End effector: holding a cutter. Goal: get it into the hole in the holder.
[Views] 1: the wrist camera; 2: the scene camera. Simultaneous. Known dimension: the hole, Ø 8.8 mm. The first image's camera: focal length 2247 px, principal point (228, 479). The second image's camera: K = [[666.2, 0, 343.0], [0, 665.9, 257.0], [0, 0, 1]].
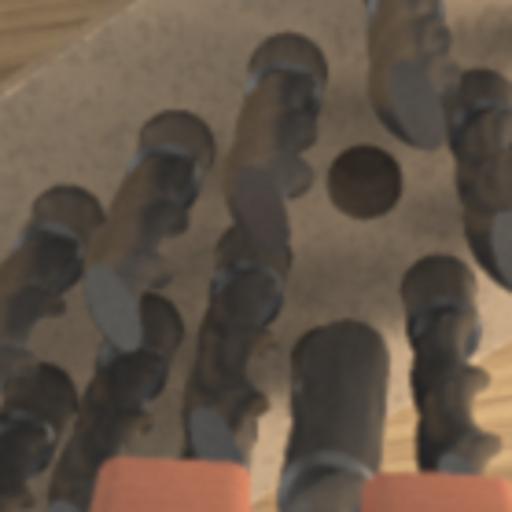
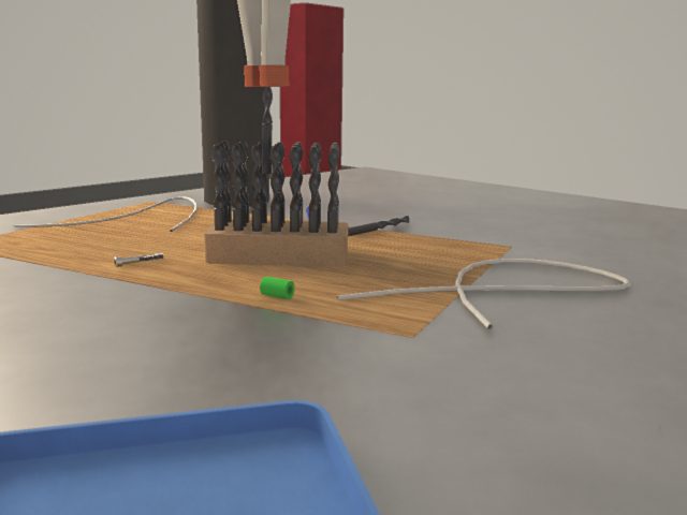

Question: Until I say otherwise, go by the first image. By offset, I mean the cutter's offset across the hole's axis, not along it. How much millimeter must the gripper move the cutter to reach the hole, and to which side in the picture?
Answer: 1.5 mm to the right
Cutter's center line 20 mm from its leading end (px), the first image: (338, 422)
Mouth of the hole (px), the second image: (259, 226)
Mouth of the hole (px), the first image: (364, 182)
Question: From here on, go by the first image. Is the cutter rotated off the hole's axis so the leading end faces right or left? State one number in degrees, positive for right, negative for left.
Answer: 2
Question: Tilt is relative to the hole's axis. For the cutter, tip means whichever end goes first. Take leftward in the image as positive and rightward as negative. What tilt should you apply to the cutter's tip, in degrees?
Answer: 2°
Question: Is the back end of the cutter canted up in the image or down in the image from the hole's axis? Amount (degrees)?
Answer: 0°
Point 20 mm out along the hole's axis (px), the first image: (364, 223)
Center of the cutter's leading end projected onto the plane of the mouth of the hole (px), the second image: (267, 225)
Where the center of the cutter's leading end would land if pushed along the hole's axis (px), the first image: (350, 248)
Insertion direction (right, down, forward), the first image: [0.06, -0.34, 0.94]
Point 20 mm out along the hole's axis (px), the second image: (259, 202)
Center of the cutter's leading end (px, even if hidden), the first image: (348, 357)
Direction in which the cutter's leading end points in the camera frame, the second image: [-0.04, 0.96, 0.29]
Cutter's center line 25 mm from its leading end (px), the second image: (267, 142)
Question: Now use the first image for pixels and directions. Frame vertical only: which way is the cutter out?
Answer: Toward the bottom
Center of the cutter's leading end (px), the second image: (266, 173)
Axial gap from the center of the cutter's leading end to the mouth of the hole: 43.0 mm
